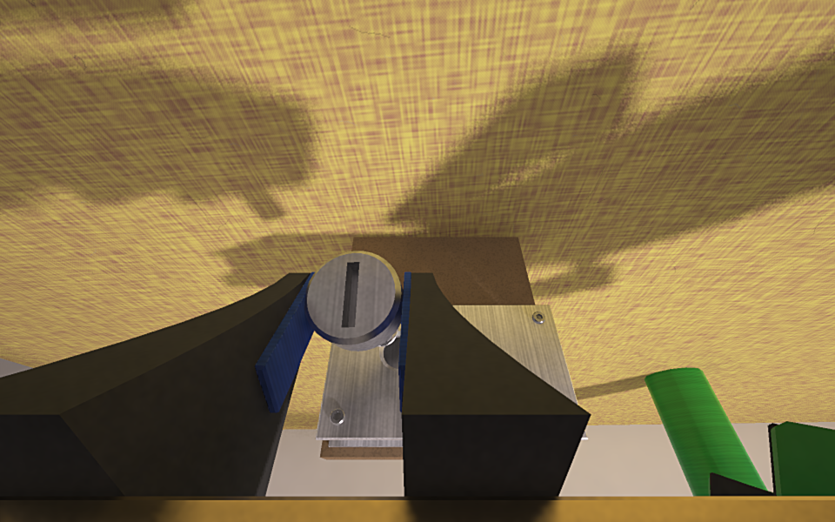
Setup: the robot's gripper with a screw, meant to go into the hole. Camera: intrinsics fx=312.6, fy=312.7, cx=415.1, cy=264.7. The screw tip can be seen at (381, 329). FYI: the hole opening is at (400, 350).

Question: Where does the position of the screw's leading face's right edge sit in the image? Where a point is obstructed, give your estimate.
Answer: (398, 325)

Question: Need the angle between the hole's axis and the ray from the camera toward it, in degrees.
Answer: 21°

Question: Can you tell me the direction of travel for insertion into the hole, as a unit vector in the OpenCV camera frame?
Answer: [0.00, 0.59, 0.81]

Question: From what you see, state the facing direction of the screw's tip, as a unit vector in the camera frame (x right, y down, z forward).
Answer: [0.09, 0.41, 0.91]

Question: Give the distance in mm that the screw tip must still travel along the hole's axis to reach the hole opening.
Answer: 15.4 mm

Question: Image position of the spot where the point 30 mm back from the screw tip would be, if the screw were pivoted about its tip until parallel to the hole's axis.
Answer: (368, 267)

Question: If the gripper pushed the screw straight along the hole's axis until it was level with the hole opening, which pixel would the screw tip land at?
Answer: (385, 349)

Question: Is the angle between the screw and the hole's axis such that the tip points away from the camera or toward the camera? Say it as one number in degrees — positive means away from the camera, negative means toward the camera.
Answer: 11

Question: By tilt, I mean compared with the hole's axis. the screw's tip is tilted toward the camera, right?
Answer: no

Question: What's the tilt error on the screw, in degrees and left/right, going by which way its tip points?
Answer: 7° right

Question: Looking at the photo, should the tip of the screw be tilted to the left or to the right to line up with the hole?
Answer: To the left.

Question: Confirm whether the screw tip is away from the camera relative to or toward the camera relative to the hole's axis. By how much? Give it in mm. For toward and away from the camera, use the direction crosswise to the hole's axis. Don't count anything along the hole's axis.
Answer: away, 1.1 mm

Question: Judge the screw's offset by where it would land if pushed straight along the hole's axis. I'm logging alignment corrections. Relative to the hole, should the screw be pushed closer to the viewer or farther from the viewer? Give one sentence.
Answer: It should be pushed closer to the viewer.

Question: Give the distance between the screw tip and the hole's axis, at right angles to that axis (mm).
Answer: 4.6 mm
